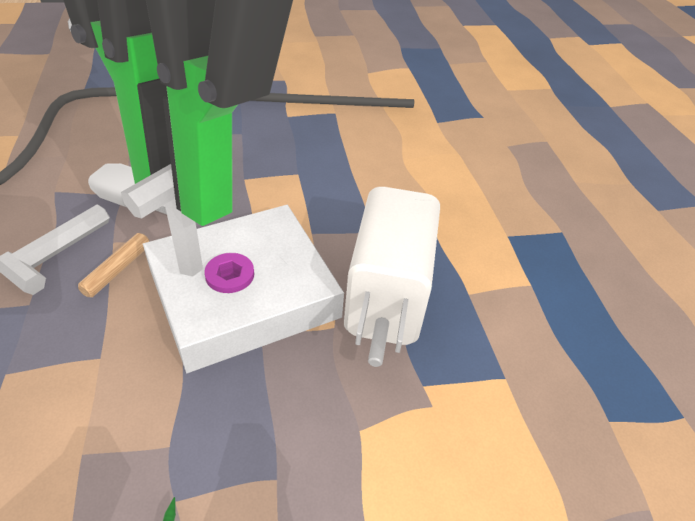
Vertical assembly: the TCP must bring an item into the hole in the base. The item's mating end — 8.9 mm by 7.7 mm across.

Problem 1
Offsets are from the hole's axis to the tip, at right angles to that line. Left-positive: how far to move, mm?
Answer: -12.8 mm
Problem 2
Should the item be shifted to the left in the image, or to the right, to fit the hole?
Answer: It should be shifted to the right.
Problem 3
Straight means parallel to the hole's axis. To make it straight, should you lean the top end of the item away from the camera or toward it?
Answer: away
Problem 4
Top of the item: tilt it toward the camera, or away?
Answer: Away
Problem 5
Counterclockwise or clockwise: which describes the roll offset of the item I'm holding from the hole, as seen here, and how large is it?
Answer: Counterclockwise, 23°.
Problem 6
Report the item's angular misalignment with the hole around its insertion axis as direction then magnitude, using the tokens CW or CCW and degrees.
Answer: CCW 23
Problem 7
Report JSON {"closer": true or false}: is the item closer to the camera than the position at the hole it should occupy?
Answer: {"closer": true}
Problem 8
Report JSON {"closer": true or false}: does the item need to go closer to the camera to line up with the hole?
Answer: {"closer": false}
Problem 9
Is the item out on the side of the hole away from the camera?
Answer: No
